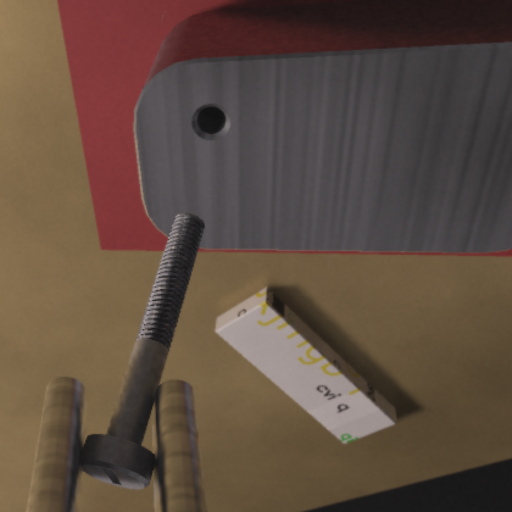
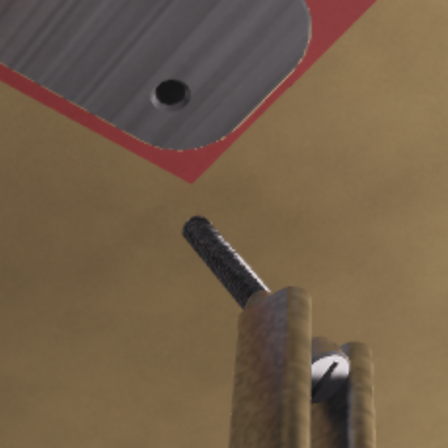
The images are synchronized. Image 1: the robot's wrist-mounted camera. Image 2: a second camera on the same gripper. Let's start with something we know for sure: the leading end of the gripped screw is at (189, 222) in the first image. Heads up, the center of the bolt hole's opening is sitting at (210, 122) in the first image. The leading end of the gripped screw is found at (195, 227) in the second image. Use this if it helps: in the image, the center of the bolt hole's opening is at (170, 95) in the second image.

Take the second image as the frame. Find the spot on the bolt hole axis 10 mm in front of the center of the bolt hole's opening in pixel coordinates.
(179, 140)
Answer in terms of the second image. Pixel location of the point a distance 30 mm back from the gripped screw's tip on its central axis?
(310, 365)
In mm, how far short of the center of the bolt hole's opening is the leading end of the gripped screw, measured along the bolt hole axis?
28 mm
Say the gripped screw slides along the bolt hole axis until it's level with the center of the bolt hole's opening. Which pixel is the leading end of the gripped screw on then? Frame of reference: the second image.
(170, 95)
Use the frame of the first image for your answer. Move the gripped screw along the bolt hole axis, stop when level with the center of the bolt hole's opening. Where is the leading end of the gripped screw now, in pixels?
(211, 122)
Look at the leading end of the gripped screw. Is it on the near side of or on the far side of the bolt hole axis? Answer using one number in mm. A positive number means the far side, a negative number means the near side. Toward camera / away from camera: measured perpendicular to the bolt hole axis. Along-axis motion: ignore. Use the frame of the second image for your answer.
0
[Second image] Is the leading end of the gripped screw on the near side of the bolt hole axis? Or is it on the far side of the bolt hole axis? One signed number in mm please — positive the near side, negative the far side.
0
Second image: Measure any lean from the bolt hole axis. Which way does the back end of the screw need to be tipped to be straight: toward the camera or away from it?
The back end needs to be tipped away from the camera.
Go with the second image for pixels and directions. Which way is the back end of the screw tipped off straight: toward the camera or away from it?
The back end is tipped toward the camera.
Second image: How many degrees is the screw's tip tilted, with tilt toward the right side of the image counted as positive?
-19°
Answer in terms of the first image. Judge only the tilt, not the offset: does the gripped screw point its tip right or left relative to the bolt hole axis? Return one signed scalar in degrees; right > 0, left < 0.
4
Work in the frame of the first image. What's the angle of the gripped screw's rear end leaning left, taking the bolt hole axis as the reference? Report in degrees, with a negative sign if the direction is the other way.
4
